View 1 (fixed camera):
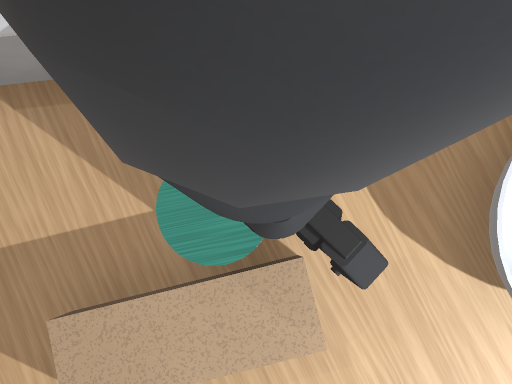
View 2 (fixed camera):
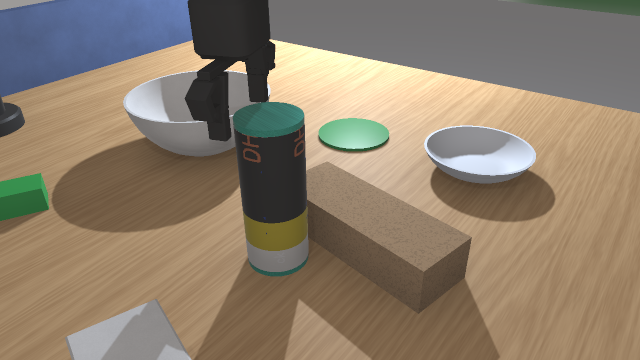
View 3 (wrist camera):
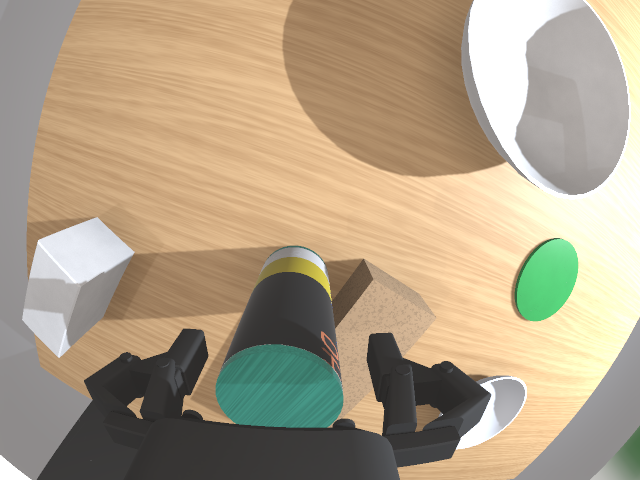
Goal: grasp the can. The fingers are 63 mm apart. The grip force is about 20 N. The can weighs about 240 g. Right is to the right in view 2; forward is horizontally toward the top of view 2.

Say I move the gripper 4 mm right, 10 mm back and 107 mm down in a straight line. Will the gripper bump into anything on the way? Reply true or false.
true
